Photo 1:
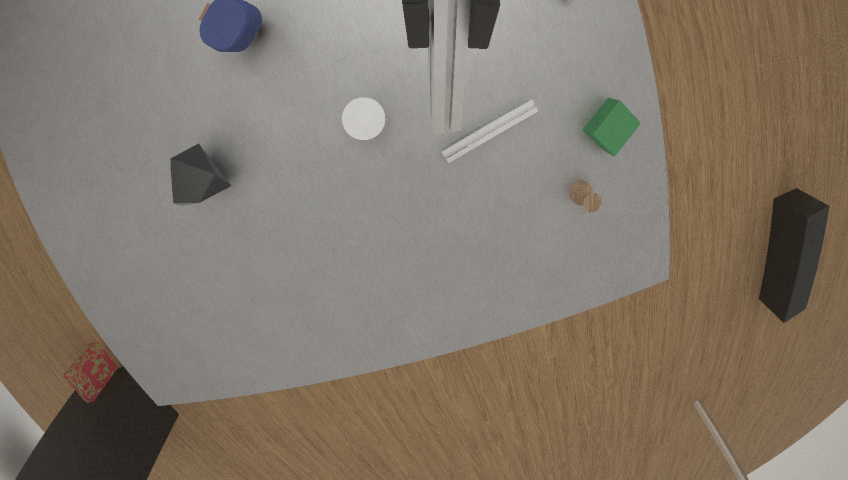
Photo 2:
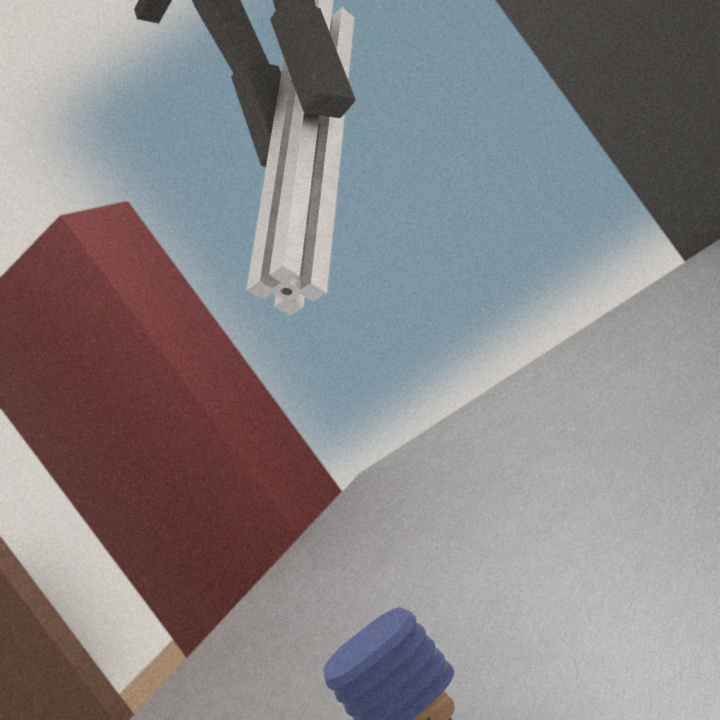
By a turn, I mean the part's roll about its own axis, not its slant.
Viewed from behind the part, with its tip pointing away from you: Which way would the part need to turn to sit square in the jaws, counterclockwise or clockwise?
Clockwise
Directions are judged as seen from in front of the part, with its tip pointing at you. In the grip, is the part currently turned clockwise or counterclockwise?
Clockwise
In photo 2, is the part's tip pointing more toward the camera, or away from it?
Toward
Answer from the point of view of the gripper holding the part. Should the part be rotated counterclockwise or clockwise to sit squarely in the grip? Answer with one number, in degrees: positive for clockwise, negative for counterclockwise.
+11
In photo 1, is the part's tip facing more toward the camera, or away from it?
Away
